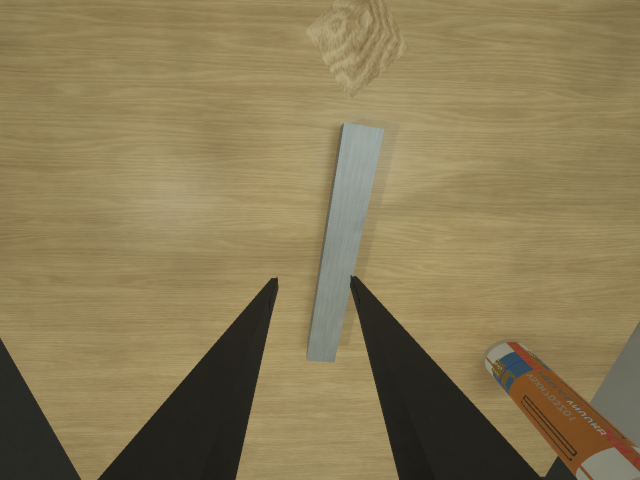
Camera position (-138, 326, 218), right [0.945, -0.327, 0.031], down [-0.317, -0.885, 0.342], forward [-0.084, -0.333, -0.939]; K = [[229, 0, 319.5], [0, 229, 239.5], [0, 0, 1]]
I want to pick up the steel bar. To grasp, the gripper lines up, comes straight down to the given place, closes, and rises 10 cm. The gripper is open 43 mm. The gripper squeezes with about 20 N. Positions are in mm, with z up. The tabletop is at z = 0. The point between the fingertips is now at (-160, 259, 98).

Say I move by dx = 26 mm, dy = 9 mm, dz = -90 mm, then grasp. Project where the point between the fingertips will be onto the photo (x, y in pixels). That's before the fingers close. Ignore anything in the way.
(336, 217)

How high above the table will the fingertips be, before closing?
7 mm

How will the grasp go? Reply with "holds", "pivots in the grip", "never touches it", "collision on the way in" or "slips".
collision on the way in

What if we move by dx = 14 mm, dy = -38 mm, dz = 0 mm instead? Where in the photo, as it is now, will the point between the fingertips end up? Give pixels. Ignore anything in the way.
(354, 323)

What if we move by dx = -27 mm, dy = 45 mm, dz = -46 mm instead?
(258, 209)

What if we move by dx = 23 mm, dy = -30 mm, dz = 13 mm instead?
(368, 324)

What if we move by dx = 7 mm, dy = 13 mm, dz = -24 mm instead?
(317, 244)
